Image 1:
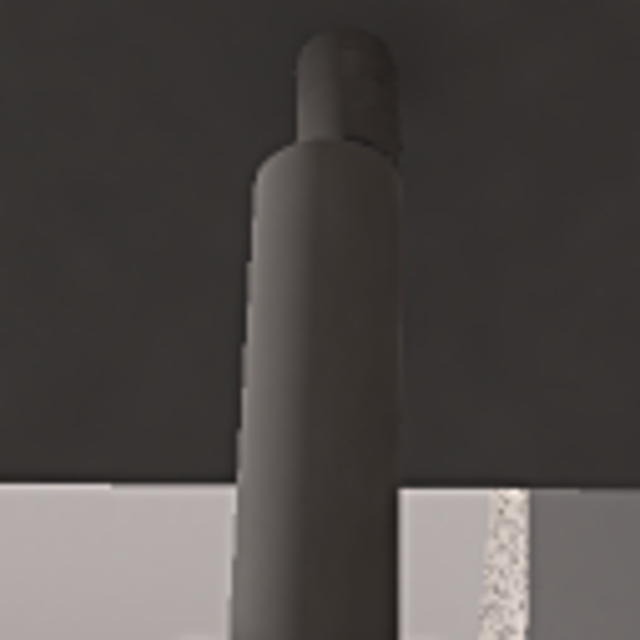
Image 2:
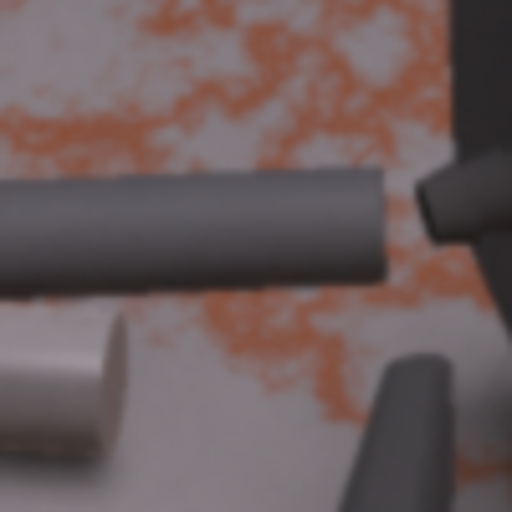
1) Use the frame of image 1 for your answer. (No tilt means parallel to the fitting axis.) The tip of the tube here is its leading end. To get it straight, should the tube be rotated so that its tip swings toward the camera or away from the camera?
Away from the camera

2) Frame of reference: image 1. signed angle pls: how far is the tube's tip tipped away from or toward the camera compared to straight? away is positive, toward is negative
-16°

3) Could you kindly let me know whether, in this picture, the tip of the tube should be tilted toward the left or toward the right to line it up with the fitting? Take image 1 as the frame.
The tip should be tilted toward the left.

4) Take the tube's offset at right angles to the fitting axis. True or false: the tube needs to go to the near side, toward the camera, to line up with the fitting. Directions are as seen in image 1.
False

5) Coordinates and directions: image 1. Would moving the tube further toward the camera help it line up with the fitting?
No

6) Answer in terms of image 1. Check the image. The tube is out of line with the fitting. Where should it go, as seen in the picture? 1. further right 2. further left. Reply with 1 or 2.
1

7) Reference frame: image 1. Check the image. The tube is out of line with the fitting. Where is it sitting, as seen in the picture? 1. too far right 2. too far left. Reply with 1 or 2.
2

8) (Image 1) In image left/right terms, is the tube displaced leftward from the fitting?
Yes
